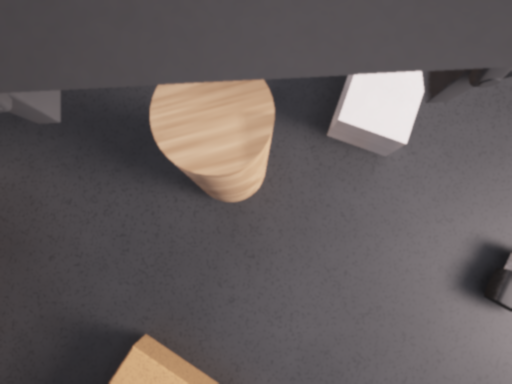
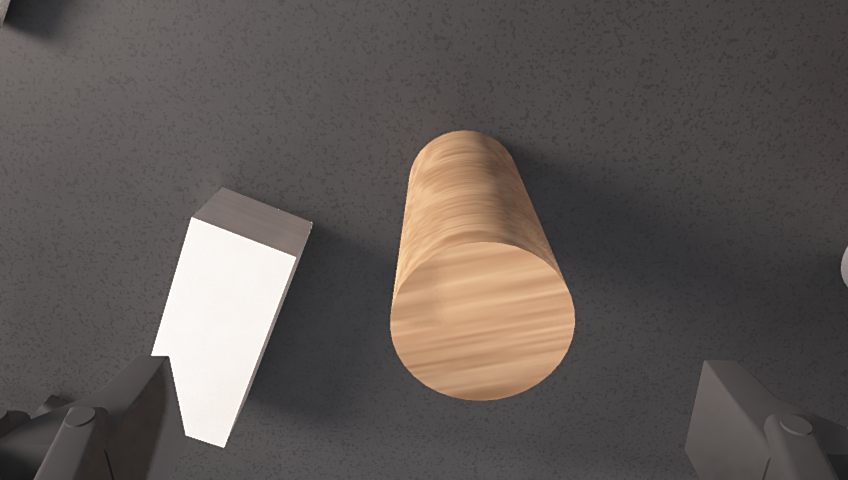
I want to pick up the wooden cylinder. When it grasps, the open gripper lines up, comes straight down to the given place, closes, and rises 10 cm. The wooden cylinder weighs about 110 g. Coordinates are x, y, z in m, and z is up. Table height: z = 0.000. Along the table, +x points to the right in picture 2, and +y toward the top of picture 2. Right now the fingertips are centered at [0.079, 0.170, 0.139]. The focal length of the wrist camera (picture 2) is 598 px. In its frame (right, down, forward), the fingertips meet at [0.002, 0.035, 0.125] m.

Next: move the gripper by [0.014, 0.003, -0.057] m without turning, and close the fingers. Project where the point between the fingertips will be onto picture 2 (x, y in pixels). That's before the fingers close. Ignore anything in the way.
[481, 270]

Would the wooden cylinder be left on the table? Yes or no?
No

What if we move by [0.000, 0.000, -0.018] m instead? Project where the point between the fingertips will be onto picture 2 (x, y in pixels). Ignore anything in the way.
[434, 354]

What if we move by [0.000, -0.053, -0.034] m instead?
[433, 474]

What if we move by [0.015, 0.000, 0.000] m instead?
[507, 404]
